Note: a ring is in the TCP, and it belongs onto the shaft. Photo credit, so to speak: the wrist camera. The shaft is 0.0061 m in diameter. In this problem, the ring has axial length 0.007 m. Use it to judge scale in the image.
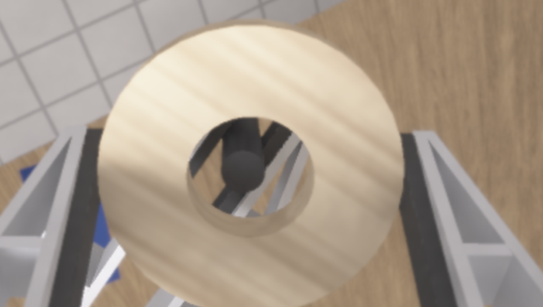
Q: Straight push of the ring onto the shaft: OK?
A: Yes. It's lined up and straight, so slide it straight on.
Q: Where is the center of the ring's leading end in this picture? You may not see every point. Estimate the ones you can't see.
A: (249,161)
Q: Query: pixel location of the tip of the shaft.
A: (243,172)
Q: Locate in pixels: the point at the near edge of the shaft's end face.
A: (241,150)
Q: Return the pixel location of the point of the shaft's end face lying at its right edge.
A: (265,170)
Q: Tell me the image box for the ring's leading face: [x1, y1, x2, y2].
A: [107, 18, 392, 290]
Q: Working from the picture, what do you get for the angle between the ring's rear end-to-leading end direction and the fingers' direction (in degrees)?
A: 26
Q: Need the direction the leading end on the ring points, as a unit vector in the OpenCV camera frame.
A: [0.01, -0.28, 0.96]
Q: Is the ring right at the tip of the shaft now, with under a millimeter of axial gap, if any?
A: yes
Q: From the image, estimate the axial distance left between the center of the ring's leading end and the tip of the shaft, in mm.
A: 1
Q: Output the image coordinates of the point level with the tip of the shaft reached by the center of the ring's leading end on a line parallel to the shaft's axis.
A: (249,160)
